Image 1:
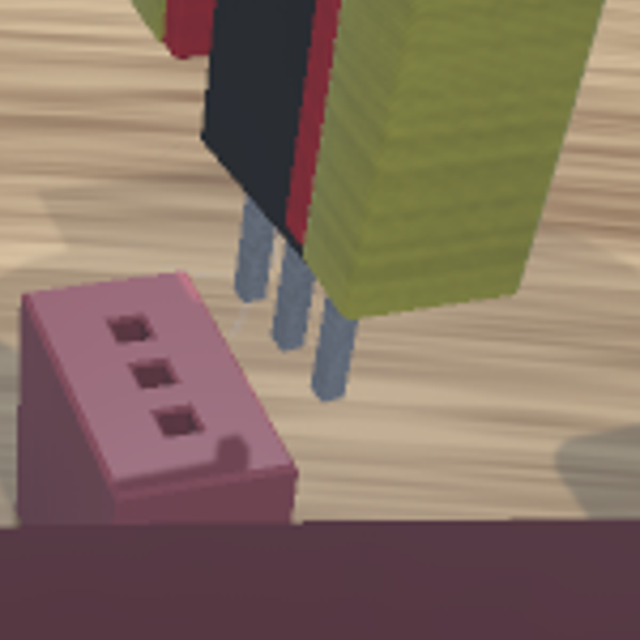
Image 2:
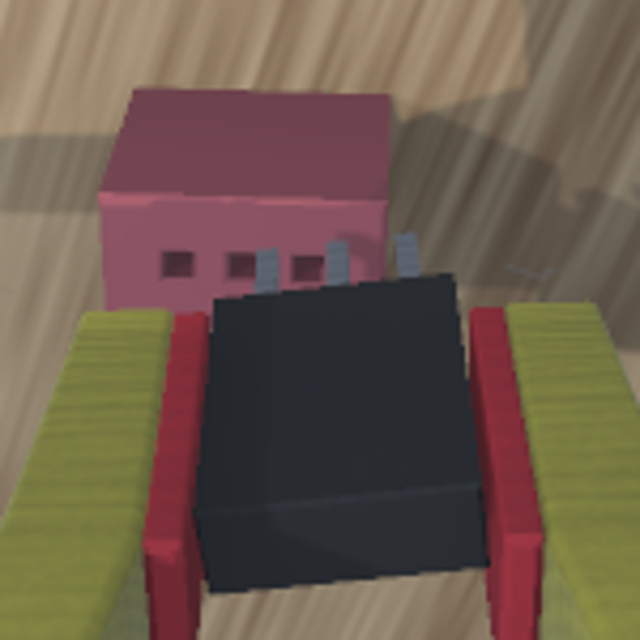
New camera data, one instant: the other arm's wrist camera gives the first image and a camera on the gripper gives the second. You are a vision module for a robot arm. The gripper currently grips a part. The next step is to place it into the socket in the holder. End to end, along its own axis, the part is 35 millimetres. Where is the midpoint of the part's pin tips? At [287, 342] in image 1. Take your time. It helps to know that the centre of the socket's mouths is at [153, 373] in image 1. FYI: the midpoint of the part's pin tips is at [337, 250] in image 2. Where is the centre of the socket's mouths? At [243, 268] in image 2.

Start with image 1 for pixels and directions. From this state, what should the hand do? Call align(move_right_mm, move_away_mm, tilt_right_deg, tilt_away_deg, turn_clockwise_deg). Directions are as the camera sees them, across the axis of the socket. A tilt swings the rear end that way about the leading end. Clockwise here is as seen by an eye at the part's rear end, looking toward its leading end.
align(-8.3, 4.7, -1, 2, 8)
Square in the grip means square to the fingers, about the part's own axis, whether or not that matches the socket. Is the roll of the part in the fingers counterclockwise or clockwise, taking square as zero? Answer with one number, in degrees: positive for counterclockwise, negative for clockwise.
6
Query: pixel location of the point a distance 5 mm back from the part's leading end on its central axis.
[297, 278]
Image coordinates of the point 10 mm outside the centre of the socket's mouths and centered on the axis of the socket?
[163, 249]
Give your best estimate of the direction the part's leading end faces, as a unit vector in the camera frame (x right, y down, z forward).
[-0.03, 0.67, 0.74]
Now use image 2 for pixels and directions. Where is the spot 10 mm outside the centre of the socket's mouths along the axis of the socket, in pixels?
[232, 334]
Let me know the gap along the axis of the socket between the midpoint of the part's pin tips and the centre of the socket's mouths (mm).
7
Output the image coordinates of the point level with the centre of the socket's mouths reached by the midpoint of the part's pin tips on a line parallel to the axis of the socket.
[340, 205]
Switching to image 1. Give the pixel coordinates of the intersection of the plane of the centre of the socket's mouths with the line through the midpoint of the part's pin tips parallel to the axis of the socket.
[275, 431]
